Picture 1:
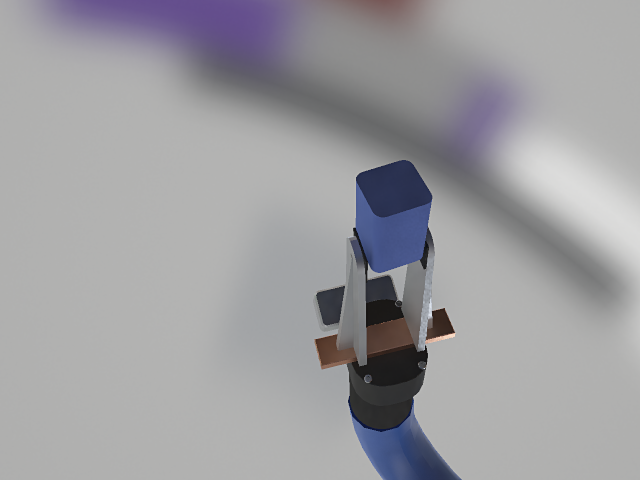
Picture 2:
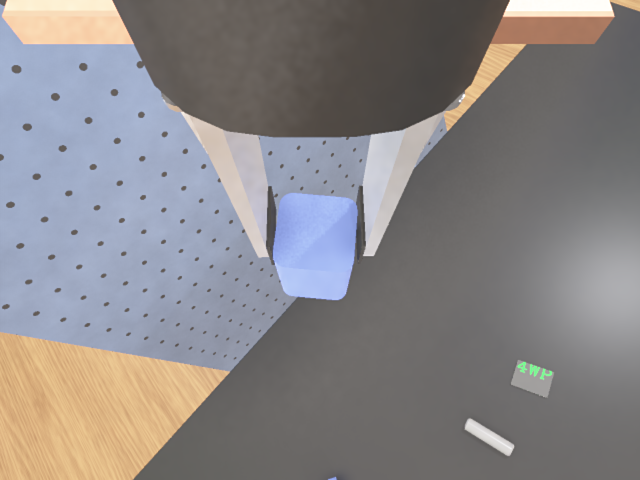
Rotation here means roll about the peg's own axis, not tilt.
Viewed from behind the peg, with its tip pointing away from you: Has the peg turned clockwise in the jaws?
Yes
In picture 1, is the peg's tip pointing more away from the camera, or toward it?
Toward
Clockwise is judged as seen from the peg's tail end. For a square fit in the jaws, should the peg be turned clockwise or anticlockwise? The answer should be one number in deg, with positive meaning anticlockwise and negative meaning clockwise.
+6
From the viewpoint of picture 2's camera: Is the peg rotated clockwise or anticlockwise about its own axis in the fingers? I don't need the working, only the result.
Clockwise
